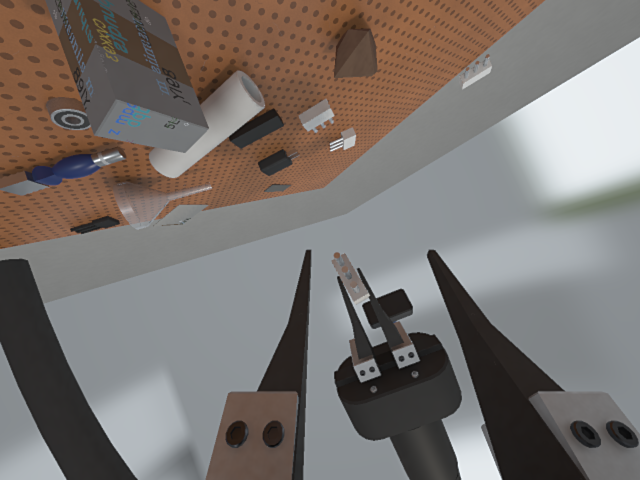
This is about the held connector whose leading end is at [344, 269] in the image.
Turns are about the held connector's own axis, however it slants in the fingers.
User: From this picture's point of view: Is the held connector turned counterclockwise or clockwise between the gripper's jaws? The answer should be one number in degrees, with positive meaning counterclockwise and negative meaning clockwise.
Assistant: 8
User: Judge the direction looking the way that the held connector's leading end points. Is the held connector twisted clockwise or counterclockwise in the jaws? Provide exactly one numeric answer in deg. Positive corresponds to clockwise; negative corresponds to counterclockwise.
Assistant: 8
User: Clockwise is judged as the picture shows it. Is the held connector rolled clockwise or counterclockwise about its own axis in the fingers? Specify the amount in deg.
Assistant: Counterclockwise, 8°
